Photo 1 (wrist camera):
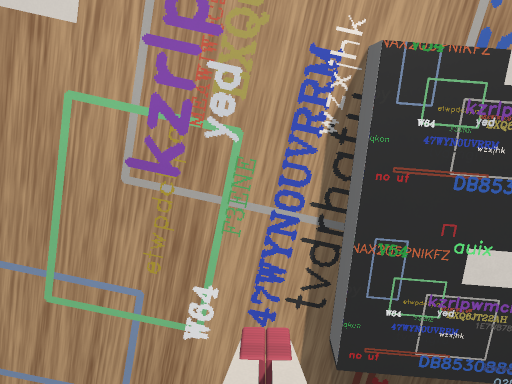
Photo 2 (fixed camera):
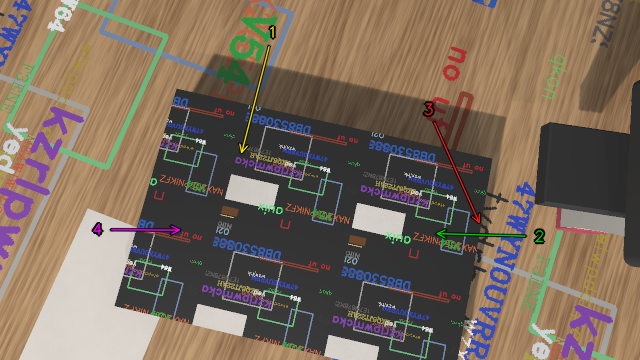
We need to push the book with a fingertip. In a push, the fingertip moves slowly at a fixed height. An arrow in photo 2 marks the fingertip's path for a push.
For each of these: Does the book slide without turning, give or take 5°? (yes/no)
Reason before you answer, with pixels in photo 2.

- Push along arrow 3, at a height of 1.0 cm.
Center of mass: (308, 230)
Path: (434, 122) to (479, 222)
Looking along the push, its line passes 10.0 cm left of the center of mass.
Pushing on the left turns it clockwise.
Answer: no
